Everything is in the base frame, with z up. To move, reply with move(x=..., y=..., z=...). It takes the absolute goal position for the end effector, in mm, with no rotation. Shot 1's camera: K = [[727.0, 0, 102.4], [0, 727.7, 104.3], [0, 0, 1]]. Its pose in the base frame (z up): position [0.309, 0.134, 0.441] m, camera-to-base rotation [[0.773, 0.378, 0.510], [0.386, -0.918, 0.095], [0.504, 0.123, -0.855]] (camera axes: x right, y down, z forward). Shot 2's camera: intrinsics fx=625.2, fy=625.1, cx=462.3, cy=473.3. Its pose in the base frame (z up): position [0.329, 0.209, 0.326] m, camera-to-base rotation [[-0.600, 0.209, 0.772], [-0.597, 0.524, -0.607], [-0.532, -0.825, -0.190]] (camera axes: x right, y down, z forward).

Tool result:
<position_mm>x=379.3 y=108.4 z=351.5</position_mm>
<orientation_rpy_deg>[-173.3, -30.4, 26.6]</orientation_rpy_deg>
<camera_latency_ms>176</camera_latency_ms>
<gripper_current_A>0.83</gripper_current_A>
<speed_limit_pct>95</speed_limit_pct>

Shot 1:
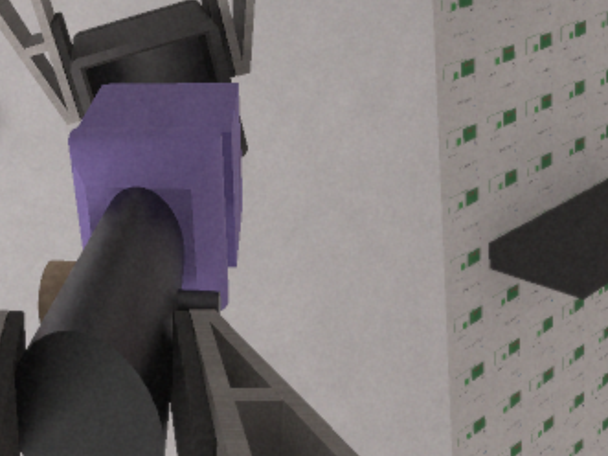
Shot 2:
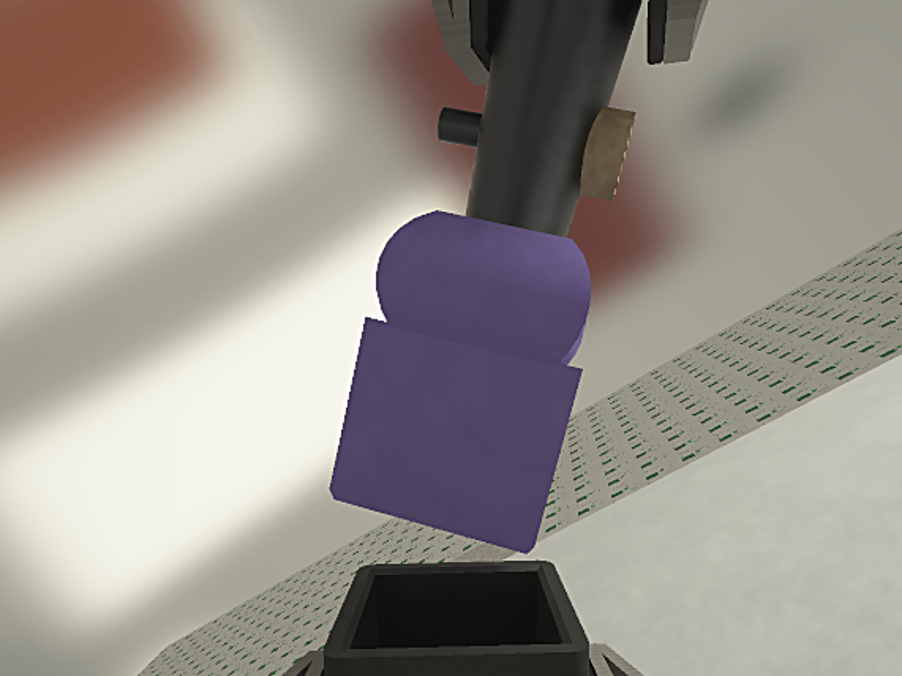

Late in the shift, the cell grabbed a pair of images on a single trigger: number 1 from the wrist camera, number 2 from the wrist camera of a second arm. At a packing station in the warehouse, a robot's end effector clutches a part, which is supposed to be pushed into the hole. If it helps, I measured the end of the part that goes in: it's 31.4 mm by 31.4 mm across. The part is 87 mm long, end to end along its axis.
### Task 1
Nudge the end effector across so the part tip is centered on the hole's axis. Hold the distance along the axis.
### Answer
move(x=376.5, y=109.9, z=351.0)
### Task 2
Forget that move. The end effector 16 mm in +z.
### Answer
move(x=379.3, y=108.4, z=367.5)
